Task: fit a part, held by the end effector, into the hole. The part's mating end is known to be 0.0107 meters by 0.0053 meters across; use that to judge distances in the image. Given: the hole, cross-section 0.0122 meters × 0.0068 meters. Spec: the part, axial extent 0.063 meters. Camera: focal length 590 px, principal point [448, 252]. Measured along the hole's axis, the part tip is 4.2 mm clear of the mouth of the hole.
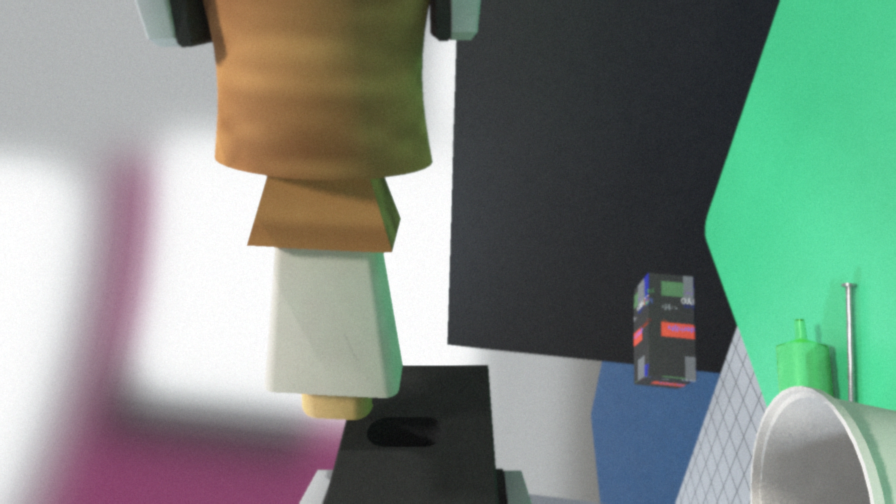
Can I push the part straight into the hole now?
No. Tilt the part's rear end 3 degrees to the left, pivoting on its tip. Move the part 1.01 cm to the right and 0.25 cm nearer to the camera. Then push it straight in.
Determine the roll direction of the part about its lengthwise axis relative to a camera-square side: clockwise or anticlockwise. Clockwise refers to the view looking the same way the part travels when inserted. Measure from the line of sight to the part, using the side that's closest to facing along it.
Clockwise
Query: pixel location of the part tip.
[337, 408]
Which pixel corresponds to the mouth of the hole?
[405, 431]
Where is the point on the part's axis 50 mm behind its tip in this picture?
[320, 74]
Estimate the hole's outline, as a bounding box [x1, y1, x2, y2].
[366, 416, 444, 447]
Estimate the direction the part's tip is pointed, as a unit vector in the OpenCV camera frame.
[-0.04, 0.90, 0.43]
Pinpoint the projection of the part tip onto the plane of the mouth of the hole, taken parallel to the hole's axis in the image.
[340, 429]
